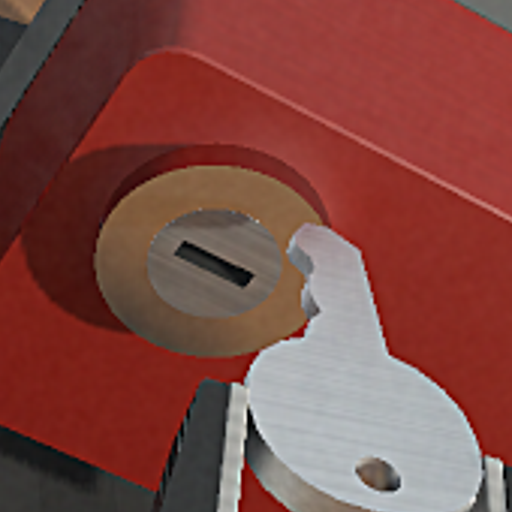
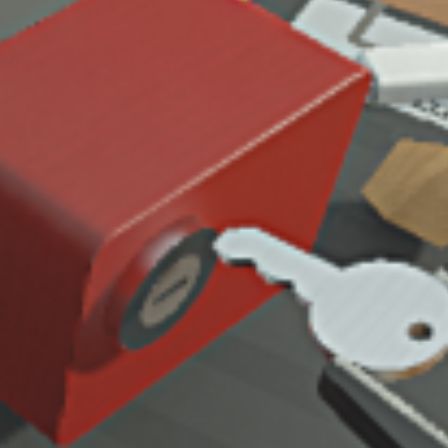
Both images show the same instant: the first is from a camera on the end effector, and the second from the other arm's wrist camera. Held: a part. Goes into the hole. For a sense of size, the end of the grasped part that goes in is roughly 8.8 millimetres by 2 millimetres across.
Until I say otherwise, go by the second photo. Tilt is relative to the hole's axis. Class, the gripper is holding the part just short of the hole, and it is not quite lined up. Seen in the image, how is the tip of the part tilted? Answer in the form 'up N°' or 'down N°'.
down 7°
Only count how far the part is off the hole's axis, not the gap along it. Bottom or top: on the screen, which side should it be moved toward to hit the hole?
bottom
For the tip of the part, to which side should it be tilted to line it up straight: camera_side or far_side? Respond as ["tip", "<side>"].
["tip", "camera_side"]
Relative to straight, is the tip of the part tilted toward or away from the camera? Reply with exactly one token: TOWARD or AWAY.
AWAY
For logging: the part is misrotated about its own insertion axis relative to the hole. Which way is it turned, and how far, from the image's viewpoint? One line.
counterclockwise 12 degrees
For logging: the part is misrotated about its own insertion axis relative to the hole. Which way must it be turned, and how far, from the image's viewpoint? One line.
clockwise 12 degrees
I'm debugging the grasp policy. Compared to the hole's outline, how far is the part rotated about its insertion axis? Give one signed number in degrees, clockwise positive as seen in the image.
-12°
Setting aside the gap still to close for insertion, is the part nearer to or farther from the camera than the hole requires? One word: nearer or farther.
nearer
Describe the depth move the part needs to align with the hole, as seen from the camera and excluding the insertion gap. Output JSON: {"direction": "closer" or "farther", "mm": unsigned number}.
{"direction": "farther", "mm": 4.7}
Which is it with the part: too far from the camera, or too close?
Too close to the camera, 4.7 mm.
